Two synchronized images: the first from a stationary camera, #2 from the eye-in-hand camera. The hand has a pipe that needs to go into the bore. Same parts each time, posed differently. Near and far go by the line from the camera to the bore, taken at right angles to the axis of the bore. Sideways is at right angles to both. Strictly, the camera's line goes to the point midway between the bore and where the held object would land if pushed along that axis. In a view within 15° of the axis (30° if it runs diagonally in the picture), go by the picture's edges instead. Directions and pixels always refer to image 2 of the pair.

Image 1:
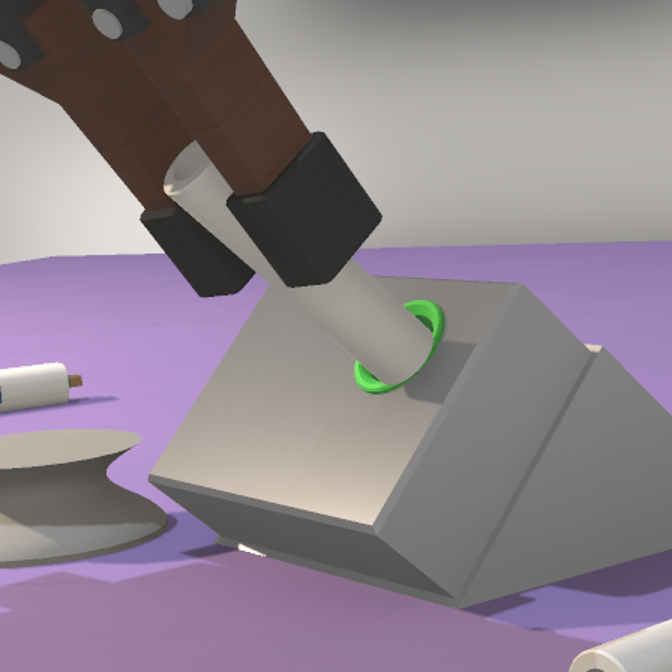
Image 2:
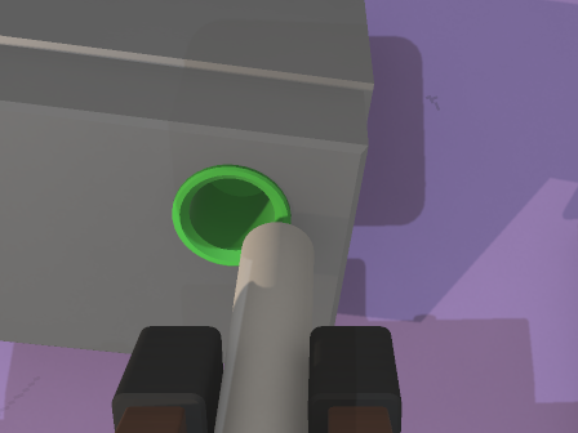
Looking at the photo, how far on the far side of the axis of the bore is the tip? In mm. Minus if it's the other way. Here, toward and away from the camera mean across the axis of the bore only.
3

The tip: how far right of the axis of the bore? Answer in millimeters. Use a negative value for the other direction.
8

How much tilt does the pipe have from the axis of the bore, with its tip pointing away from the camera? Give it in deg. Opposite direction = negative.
0
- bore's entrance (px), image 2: (231, 219)

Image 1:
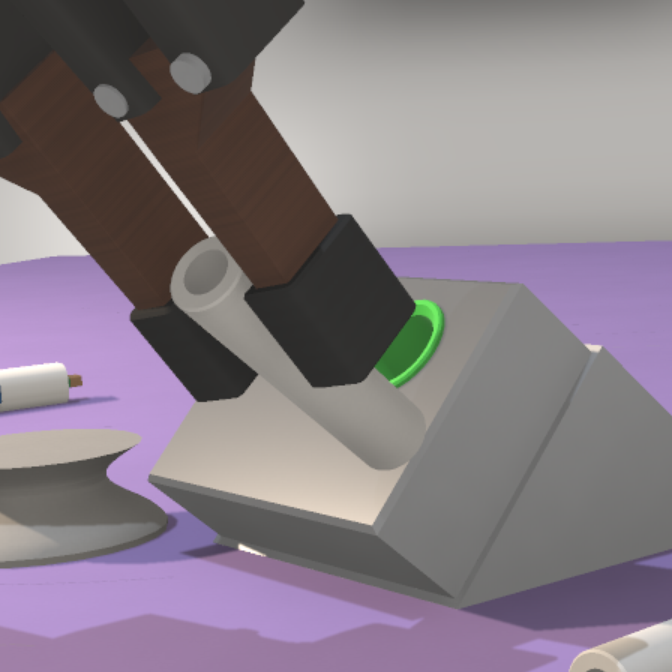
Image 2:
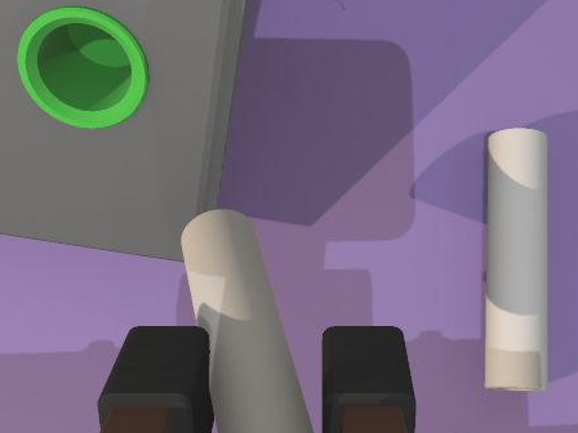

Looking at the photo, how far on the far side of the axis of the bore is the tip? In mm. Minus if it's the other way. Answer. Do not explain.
15

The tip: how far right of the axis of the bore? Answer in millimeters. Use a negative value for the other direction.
27

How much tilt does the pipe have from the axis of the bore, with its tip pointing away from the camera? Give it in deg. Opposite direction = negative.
-2
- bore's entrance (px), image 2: (82, 72)
